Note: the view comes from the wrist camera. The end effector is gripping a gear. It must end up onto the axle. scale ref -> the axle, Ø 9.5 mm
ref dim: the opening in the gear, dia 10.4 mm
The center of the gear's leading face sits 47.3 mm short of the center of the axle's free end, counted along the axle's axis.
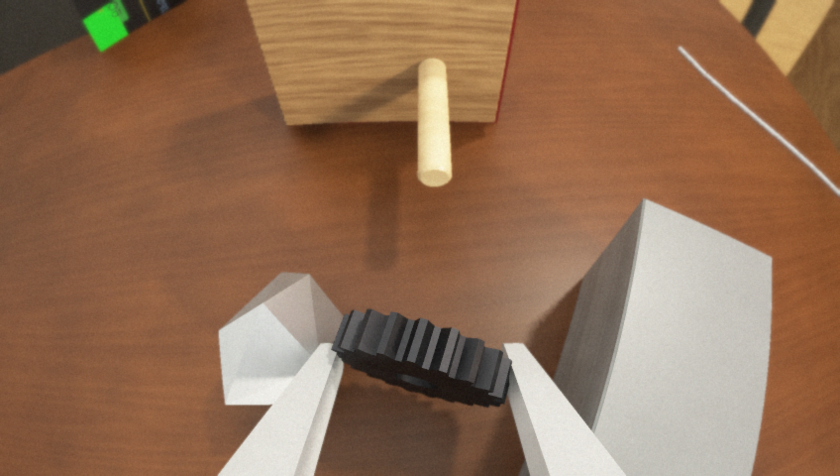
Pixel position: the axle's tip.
[434, 178]

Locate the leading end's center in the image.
[427, 346]

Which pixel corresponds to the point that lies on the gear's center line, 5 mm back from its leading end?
[420, 366]

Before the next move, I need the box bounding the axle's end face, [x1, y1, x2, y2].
[420, 169, 449, 186]

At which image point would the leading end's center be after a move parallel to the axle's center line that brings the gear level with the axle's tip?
[426, 180]

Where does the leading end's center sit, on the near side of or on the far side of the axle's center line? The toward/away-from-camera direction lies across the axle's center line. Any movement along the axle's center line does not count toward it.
far side
